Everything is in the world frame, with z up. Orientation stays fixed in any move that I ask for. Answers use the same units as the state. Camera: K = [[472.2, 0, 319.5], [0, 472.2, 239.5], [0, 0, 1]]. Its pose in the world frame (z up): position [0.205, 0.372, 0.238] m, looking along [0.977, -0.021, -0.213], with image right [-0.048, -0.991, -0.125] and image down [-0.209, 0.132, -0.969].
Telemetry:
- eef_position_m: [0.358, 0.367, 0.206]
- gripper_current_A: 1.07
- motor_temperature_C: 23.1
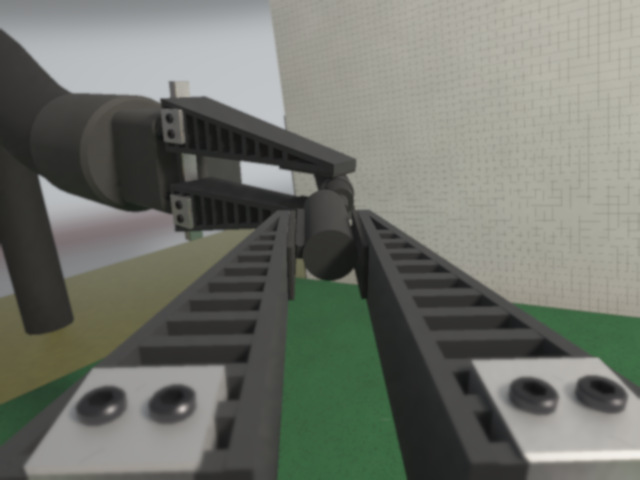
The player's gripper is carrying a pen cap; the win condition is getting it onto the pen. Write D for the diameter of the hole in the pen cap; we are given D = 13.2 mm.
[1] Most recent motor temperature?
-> 23.1 C
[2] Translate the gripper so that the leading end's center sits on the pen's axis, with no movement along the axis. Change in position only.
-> [0.000, -0.007, -0.001]
